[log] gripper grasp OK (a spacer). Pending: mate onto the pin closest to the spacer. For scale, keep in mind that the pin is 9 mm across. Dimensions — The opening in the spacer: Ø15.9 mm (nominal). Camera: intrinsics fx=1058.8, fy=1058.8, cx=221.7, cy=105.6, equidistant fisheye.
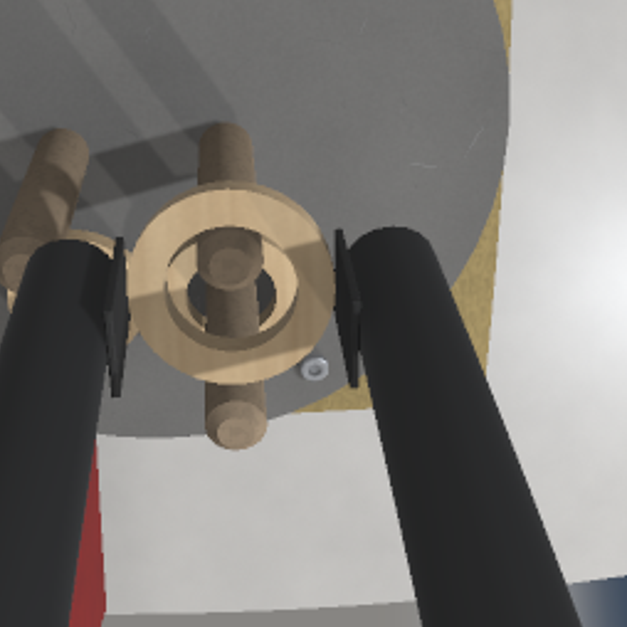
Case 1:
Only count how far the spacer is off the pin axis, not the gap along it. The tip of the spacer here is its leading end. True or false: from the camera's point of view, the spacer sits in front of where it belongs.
True
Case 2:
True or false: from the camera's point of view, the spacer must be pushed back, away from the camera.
True
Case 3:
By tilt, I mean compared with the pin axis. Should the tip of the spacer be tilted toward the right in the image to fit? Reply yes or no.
no
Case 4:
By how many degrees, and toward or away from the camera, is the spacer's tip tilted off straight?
8.9 degrees, away from the camera.
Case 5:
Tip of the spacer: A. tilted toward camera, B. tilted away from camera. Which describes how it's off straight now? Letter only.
B
